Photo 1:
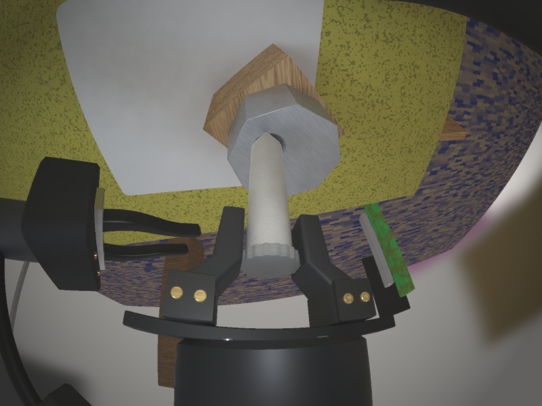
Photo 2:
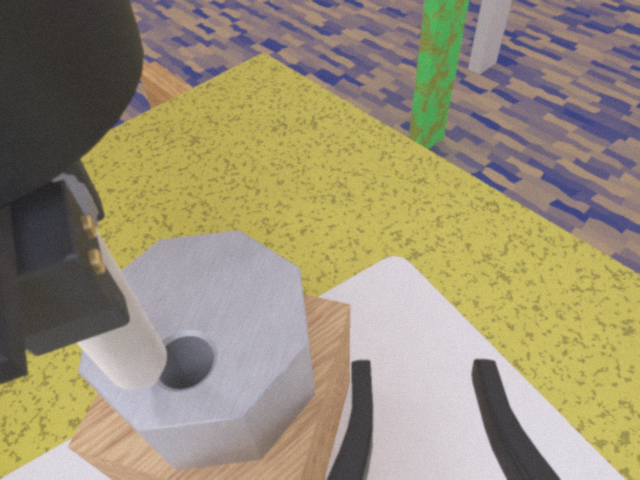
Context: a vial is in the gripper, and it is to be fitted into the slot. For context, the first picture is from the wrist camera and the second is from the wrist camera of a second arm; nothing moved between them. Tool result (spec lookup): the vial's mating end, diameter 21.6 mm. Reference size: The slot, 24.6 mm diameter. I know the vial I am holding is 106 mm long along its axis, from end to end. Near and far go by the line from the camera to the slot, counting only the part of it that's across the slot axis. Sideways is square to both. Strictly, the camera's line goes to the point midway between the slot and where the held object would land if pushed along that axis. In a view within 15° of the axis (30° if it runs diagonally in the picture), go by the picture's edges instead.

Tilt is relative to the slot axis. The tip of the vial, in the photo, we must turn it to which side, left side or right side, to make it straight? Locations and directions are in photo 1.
left
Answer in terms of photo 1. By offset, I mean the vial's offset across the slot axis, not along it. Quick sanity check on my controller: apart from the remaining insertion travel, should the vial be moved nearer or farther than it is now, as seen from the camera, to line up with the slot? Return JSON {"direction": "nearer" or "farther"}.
{"direction": "farther"}
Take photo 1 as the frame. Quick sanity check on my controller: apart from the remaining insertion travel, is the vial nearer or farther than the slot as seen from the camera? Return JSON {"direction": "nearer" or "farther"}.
{"direction": "nearer"}
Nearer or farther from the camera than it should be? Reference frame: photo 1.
nearer
